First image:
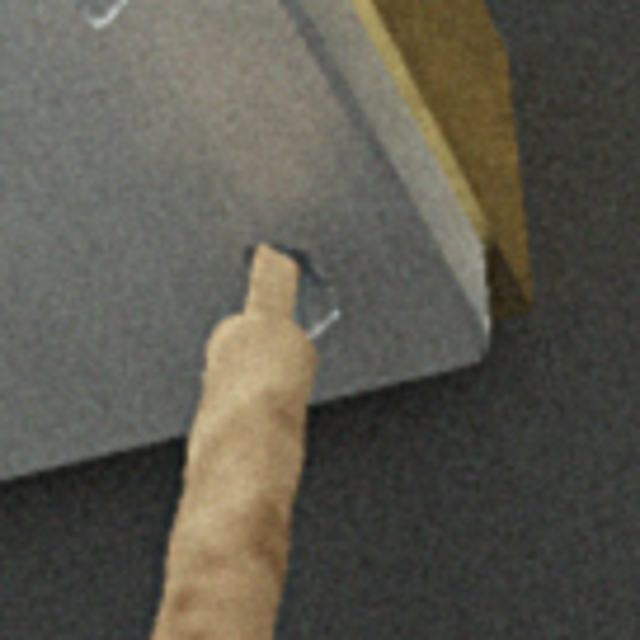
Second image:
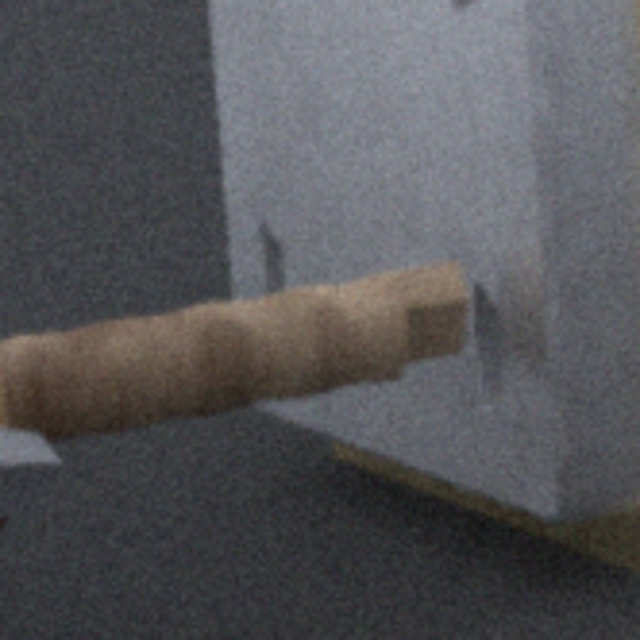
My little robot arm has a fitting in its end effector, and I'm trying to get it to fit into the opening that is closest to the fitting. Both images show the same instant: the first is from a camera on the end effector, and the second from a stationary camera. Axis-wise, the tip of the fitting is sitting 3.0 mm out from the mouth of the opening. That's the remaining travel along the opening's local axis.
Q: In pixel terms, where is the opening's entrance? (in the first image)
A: (296, 288)
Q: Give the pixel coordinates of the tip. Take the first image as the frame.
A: (274, 285)
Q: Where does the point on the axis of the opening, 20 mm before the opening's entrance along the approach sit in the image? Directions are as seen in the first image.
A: (293, 466)
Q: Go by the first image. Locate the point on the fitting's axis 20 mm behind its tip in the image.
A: (241, 478)
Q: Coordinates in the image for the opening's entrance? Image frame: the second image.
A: (488, 348)
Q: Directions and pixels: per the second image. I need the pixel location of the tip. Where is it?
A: (459, 314)
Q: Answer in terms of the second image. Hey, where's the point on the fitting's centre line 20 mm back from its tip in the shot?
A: (278, 347)
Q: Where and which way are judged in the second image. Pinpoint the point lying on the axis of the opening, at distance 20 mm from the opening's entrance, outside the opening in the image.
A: (319, 381)
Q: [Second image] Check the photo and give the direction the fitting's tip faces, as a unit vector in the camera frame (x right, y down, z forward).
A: [0.88, -0.15, 0.45]
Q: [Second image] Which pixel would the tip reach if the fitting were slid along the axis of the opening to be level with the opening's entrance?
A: (484, 310)
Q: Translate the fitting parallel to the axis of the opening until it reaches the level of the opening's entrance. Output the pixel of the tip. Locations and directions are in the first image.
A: (274, 261)
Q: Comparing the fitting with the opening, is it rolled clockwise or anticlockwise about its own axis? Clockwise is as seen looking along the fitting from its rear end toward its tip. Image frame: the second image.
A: Clockwise
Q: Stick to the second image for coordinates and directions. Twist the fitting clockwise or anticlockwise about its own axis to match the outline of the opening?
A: Anticlockwise
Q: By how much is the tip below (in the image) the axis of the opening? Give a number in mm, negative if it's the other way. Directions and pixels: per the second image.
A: -4
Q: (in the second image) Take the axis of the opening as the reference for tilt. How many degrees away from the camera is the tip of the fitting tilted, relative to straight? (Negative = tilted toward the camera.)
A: -8°
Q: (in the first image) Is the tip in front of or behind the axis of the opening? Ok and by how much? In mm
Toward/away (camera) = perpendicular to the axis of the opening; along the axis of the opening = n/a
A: 4 mm in front
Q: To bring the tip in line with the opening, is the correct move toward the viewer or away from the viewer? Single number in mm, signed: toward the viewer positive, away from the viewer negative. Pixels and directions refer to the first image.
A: -4
